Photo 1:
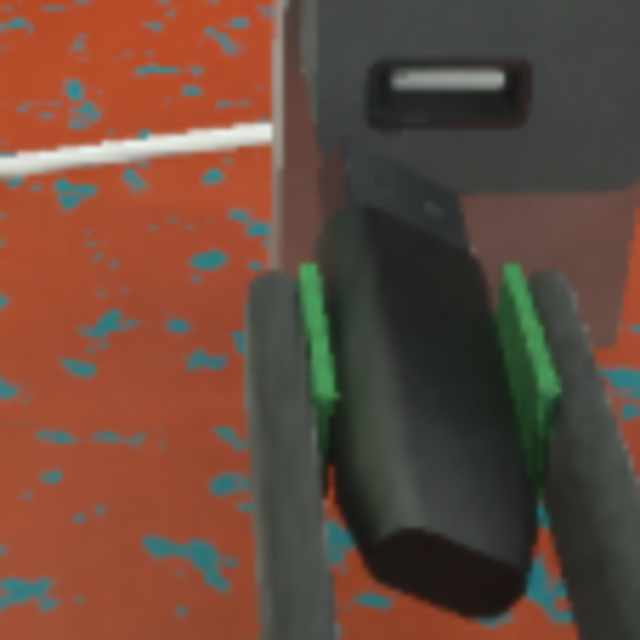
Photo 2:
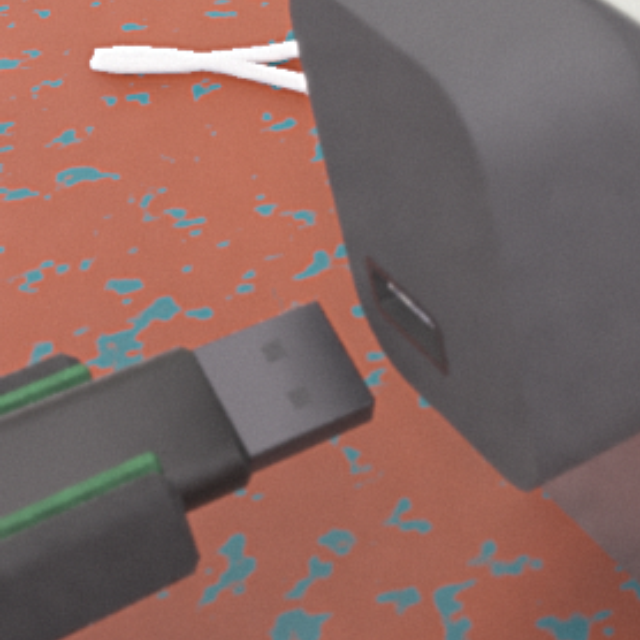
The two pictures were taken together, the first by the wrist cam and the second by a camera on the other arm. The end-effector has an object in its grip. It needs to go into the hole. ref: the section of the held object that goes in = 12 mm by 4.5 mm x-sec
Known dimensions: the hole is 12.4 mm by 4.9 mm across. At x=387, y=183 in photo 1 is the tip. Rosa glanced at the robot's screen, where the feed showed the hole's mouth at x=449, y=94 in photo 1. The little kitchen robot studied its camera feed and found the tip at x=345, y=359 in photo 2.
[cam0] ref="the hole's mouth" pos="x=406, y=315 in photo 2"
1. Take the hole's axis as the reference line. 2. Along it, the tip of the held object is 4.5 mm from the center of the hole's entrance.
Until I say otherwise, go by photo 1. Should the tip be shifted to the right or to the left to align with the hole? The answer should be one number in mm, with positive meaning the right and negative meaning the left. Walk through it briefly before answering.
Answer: Tip at x=387, y=183, hole at x=449, y=94
Gap along the axis ≈ 4.5 mm
Pushed straight in, it lands at x=381, y=157
Its miss has a component of 82.1 px to the left
Scale that way ≈ 11.41 px/mm
Offset = 82.1 / 11.41 = 7.2 mm
Answer: 7.2
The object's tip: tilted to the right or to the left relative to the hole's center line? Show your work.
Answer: Tip at x=387, y=183
30 mm back along its center line: x=422, y=399
If it were straight, that would be at x=437, y=400
The difference has a component of 14.1 px to the left
At about 14.12 px/mm, that's 14.1 / 14.12 = 1.0 mm
Its rear end leans asin(1.0 / 30) = 2° that way, so its tip points to the right
Answer: right
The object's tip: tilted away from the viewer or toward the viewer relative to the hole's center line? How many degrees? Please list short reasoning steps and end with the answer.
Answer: If it were straight, the object would be seen about 32° from end-on
It's seen about 31° from end-on
Its rear end leans 32 - 31 = 1° toward the viewer, so its tip points away from the viewer
Answer: away, 1 degree
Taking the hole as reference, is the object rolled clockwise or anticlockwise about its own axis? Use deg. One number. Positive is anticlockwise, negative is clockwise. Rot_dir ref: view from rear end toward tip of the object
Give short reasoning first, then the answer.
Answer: Across its tip, its midline runs from x=328, y=153 to x=445, y=212
Matched to the hole, that would run from x=318, y=182 to x=457, y=183
So it's rolled about 30° clockwise
Answer: -30
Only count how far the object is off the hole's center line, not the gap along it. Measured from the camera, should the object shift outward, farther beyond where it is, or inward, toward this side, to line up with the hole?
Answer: Inward
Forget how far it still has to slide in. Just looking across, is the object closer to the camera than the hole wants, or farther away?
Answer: farther away
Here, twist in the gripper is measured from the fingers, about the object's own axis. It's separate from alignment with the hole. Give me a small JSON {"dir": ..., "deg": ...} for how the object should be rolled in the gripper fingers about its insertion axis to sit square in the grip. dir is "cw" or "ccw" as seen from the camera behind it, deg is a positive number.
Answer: {"dir": "ccw", "deg": 28}
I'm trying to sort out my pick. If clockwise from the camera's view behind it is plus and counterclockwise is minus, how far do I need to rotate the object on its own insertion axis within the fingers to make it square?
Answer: -28°
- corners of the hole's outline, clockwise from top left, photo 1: x=380, y=69, x=521, y=69, x=516, y=118, x=377, y=119
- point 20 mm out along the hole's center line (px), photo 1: x=489, y=216
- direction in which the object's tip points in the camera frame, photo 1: [0.04, -0.55, 0.83]
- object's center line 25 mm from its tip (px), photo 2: x=68, y=477
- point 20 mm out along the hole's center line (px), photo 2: x=190, y=411
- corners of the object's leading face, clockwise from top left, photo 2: x=317, y=298, x=377, y=401, x=374, y=420, x=315, y=319
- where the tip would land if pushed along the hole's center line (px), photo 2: x=389, y=339
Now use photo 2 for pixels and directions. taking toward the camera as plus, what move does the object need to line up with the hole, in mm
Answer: +8.3 mm
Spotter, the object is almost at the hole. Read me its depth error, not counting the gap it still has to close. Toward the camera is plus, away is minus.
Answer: -8.3 mm
